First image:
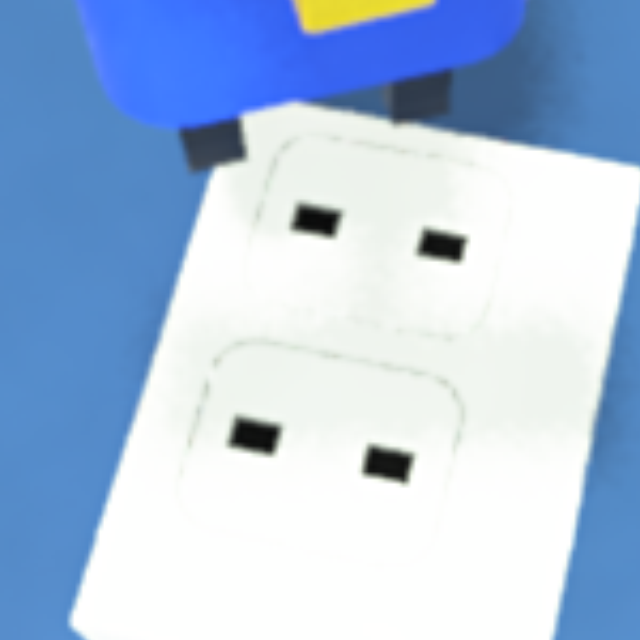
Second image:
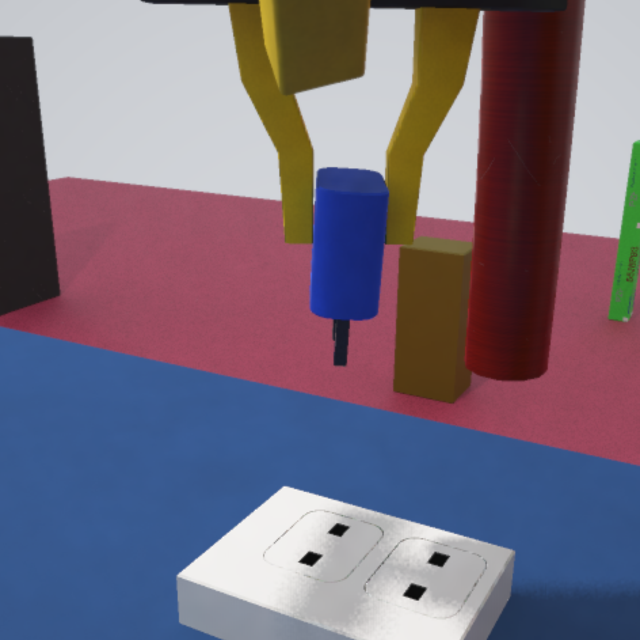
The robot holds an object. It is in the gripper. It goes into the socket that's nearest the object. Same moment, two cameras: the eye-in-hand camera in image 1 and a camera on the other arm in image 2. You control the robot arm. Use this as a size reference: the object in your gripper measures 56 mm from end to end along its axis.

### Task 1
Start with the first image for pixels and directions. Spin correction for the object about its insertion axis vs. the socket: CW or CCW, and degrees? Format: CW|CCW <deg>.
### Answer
CW 29
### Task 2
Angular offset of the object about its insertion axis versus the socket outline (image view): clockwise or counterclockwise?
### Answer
counterclockwise
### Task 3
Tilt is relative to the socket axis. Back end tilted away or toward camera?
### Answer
away
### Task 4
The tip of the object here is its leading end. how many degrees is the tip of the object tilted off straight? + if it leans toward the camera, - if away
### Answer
+3°
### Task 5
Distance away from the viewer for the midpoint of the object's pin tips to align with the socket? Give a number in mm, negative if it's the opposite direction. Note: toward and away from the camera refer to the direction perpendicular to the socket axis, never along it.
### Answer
-4
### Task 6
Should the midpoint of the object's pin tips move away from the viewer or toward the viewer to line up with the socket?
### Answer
toward
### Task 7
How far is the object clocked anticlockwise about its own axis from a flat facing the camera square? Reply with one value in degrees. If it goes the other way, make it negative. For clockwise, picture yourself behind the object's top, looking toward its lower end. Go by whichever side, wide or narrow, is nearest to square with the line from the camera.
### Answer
+11
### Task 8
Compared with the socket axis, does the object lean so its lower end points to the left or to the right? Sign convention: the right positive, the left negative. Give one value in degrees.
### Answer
-1
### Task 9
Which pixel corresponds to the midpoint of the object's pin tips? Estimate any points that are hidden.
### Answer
[316, 131]
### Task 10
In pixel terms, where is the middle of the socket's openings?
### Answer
[321, 450]
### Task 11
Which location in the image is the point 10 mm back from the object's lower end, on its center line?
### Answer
[311, 67]
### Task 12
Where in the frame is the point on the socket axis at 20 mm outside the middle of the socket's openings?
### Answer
[312, 399]
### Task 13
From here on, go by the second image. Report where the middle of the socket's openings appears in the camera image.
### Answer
[325, 543]
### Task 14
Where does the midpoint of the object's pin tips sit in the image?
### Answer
[338, 350]
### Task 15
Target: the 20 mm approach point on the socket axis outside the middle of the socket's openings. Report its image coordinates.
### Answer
[325, 496]
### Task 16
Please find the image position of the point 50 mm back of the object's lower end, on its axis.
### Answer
[350, 198]
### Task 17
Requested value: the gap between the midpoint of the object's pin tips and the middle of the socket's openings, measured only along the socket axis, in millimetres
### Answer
78 mm
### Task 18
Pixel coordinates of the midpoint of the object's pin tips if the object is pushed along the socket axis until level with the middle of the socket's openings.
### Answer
[335, 552]
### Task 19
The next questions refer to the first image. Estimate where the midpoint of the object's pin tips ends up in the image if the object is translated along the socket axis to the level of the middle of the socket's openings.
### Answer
[350, 420]
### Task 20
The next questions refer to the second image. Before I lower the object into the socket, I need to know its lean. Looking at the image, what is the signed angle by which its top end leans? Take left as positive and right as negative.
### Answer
-3°
